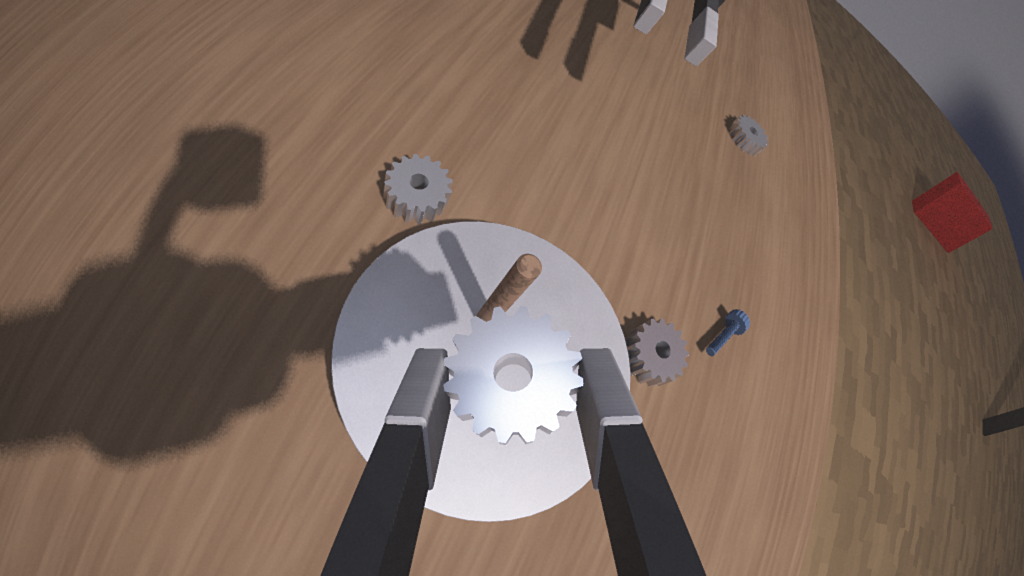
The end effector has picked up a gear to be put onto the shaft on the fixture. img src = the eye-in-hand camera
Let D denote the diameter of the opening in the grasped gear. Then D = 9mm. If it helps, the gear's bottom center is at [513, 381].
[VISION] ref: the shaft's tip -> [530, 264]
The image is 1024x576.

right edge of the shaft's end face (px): [540, 265]
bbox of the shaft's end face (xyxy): [520, 255, 540, 274]
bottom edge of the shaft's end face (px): [530, 273]
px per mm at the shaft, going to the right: 3.1
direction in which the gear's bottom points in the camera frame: [0.00, 0.38, 0.93]
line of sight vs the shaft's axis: 31°
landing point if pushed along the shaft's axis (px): [497, 391]
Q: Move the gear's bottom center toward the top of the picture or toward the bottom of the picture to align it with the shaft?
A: up
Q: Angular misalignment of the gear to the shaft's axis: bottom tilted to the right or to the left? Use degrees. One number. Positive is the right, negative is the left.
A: 17
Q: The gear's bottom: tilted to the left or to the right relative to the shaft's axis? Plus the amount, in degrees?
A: right, 17°
